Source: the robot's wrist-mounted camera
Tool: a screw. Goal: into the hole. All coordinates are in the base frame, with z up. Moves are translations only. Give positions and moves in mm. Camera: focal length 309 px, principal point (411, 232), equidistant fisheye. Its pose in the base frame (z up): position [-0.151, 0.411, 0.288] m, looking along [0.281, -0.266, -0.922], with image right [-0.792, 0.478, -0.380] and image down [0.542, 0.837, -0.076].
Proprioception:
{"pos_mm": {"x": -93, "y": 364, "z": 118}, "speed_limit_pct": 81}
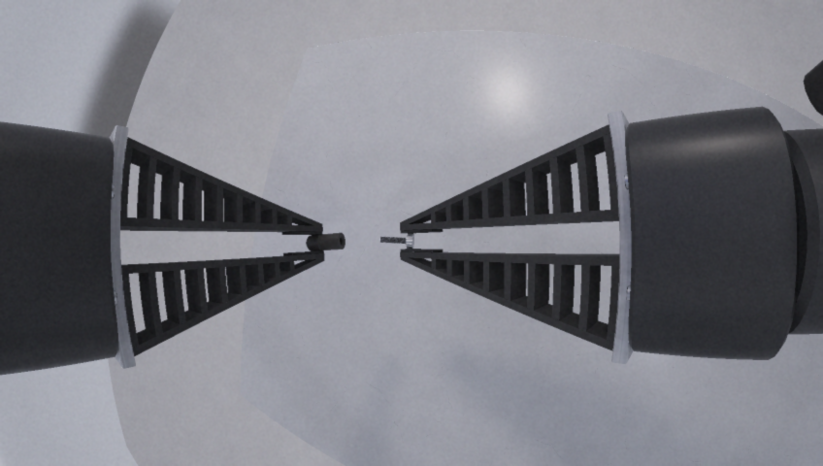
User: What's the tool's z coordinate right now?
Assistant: 118 mm
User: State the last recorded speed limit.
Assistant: 81%
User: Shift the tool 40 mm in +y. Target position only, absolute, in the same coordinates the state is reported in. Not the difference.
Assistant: {"x": -93, "y": 404, "z": 118}
